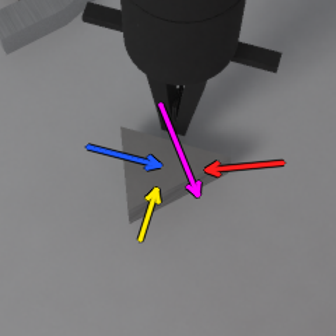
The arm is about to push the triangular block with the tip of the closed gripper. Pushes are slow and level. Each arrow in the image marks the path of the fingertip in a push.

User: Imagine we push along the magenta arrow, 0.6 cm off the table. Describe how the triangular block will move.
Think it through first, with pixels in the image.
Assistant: The push goes from (160, 104) to (197, 194).
In the image, it goes mostly down.
The center of mass is at (160, 172).
The push's line passes right of the center of mass.
Pushing down, right of the center of mass, turns it clockwise.
Answer: It slides, and turns clockwise by about 35° (seen from above).
